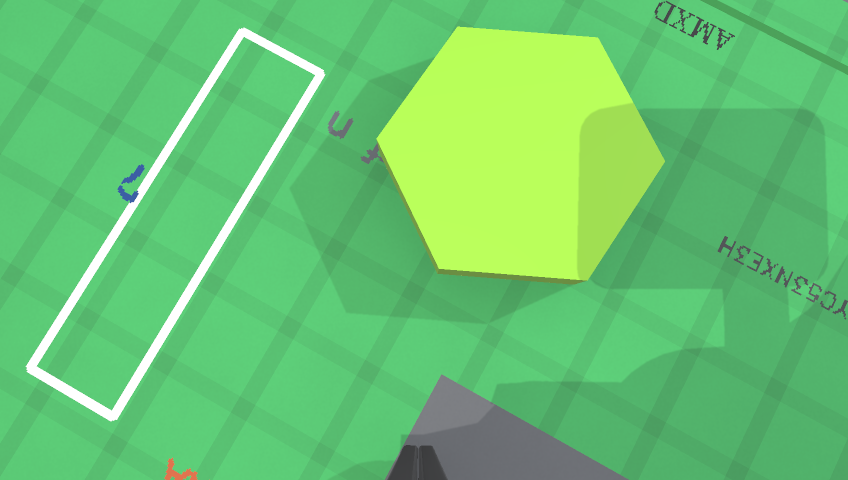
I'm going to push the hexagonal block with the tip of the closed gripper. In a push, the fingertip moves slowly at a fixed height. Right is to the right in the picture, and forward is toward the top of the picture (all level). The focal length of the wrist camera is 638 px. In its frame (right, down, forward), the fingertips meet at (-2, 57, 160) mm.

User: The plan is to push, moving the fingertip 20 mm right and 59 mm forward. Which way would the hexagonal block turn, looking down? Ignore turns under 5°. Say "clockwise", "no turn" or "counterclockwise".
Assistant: no turn
